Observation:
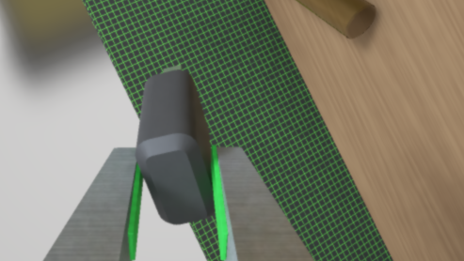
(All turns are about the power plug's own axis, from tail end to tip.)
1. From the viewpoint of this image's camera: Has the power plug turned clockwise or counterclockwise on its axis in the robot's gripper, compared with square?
Counterclockwise
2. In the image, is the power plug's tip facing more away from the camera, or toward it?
Away
